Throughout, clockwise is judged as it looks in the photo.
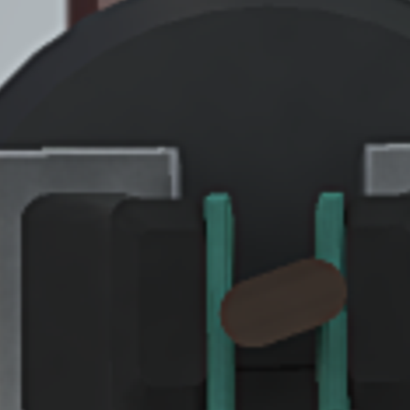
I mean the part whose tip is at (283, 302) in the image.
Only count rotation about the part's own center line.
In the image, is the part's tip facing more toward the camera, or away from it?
Toward
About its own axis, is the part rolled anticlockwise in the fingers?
Yes
